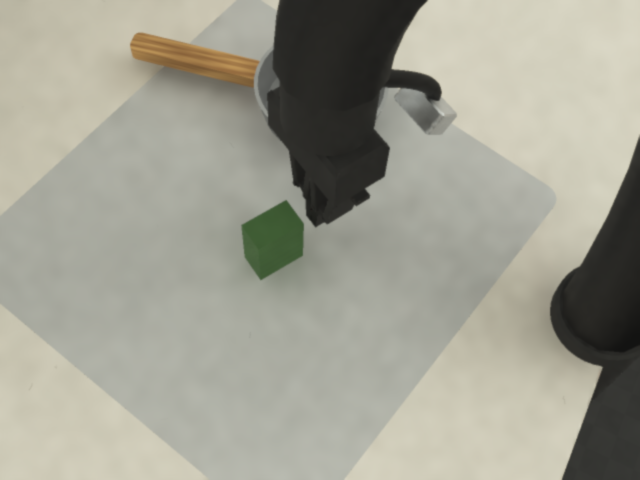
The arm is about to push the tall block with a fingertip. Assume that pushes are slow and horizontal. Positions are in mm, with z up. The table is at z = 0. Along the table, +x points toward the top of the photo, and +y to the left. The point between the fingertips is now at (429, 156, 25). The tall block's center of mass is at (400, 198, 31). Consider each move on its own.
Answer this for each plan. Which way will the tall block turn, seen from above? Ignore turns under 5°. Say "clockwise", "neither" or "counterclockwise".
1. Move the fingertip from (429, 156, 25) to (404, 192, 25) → neither
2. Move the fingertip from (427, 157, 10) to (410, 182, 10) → neither
